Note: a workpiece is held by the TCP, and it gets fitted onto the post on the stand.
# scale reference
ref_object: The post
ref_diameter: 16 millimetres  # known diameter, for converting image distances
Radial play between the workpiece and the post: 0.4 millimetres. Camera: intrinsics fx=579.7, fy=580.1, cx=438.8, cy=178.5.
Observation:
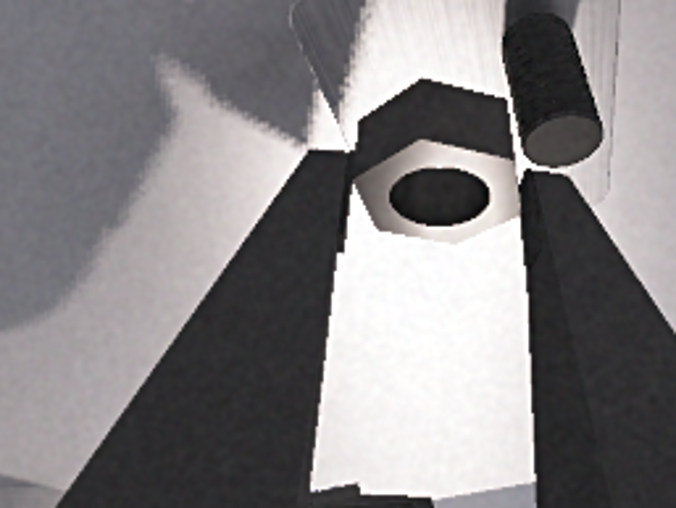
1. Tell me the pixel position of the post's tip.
[563, 143]
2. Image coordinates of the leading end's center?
[439, 137]
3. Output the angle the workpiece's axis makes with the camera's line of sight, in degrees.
48
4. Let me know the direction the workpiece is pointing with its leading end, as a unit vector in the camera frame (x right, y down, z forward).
[0.00, -0.79, 0.62]
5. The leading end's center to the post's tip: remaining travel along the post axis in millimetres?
1.0 mm
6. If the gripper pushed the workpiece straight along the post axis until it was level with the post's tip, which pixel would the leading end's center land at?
[439, 133]
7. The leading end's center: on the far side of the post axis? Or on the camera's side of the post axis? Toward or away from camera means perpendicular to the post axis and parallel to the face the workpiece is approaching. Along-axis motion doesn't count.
camera's side
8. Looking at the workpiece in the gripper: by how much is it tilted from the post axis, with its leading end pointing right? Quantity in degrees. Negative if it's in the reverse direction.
+4
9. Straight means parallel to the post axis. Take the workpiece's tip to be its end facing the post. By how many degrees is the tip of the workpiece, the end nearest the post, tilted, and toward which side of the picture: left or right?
4° to the right
